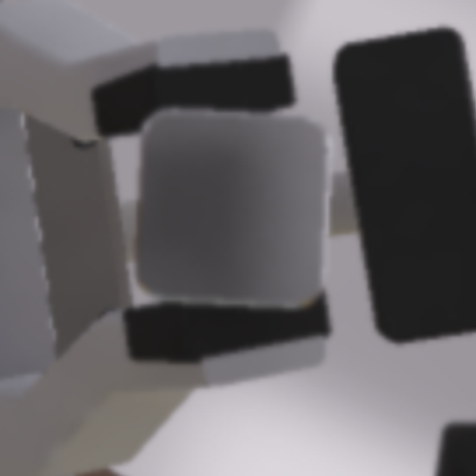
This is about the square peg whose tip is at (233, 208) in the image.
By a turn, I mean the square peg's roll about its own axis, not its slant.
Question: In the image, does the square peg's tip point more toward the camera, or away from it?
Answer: toward
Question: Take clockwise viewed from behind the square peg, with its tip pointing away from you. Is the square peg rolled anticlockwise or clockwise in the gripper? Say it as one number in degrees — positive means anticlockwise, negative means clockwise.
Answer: 11
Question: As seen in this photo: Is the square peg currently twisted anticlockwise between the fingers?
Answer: no
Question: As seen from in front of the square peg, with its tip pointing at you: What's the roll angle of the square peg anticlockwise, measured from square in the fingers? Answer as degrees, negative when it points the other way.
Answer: -11
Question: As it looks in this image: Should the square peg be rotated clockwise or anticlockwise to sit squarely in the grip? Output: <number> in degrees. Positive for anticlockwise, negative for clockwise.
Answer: 11
